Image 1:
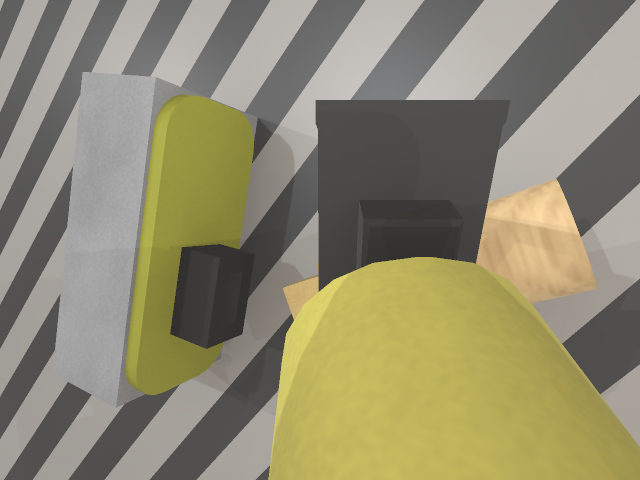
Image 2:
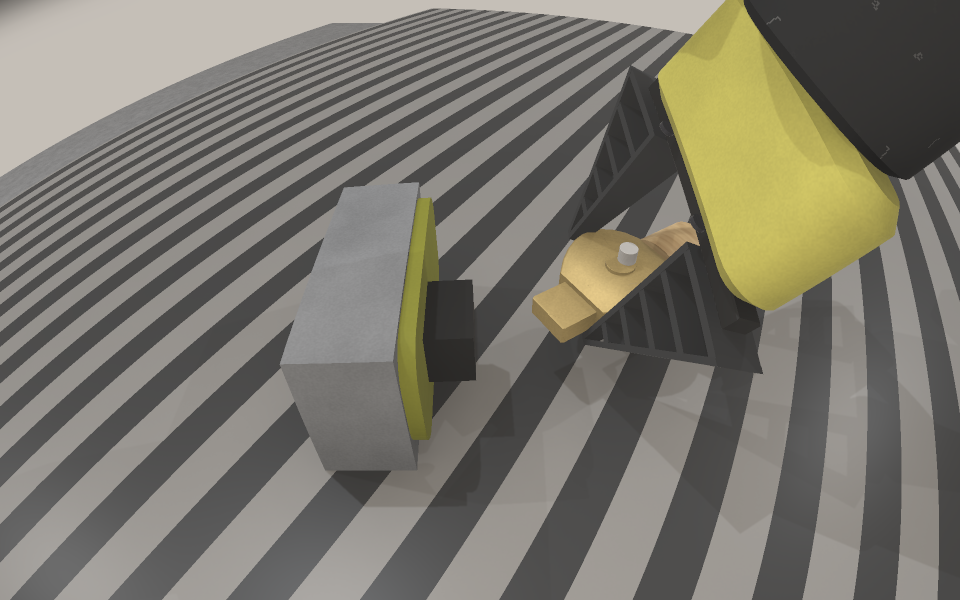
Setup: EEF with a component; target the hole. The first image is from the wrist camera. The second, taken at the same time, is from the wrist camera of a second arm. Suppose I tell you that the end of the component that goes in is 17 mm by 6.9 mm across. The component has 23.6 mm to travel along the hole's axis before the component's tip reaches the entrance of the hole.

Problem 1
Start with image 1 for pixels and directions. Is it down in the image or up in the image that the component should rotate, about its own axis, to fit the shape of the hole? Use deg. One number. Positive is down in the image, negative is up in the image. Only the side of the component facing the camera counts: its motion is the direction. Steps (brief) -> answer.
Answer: Across its tip, its midline runs from (288, 286) to (307, 338)
Matched to the hole, that would run from (290, 285) to (305, 338)
So it's rolled about 6° down in the image
Answer: -6
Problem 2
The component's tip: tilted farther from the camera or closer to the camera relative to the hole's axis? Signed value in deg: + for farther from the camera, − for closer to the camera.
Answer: +13
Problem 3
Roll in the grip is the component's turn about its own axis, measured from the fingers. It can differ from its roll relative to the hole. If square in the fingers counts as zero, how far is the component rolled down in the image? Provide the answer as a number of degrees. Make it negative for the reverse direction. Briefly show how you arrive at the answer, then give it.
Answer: Across its tip, its midline runs from (288, 286) to (307, 338)
Square in the fingers, that would run from (284, 289) to (310, 333)
So it's rolled about 19° up in the image
Answer: -19
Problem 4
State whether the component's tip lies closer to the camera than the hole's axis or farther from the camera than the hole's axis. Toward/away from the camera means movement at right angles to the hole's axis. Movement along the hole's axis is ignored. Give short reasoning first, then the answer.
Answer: Image 1: tip at (297, 312), hole at (232, 299)
Image 2: tip at (546, 320), hole at (474, 328)
Let g be the gap along the axis, d the offset away from image 1's camera, and s the offset downward in image 1
s ≈ -2.4 mm
In image 1 it looks 19.2 mm out along the axis: 0.84 g + 0.55 d + 0.01 s = 19.2
In image 2 it looks -1.7 mm across the axis (down is positive): 0.92 d + 0.38 s = -1.7
Solving: g = 23.4 mm, d = -0.9 mm
Answer: closer
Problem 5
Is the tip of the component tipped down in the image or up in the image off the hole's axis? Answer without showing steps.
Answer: down
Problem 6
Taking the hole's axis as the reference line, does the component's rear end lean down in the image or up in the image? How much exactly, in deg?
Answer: up, 28°
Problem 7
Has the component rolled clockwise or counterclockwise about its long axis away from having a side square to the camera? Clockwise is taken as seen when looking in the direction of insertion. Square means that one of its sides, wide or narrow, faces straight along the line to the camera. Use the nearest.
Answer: counterclockwise
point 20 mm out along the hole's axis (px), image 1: (286, 317)
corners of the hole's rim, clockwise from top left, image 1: (229, 274), (242, 271), (234, 322), (220, 327)
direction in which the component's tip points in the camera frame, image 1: [-0.84, 0.31, 0.45]
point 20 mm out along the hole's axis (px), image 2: (536, 325)
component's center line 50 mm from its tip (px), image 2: (653, 266)
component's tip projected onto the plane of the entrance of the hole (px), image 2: (474, 323)
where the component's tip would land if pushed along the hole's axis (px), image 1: (233, 291)
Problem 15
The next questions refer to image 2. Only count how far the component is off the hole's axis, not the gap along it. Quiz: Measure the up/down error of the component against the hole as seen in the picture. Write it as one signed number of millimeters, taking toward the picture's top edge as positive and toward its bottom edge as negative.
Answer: +1.7 mm
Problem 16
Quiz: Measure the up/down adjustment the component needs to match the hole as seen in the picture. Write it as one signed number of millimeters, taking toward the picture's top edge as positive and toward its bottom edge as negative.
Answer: -1.7 mm
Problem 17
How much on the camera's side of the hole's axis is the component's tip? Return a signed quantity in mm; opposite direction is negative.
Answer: -1.9
